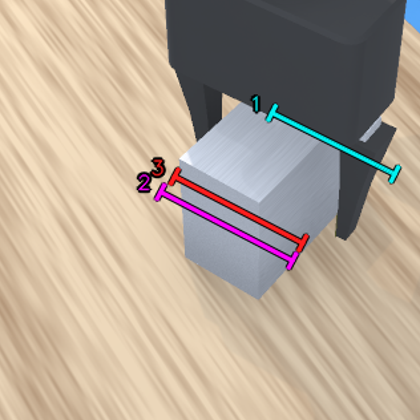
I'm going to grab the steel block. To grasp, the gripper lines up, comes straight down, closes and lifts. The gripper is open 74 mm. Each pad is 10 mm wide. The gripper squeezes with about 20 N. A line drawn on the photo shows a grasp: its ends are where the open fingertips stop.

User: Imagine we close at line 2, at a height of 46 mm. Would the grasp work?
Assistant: No.
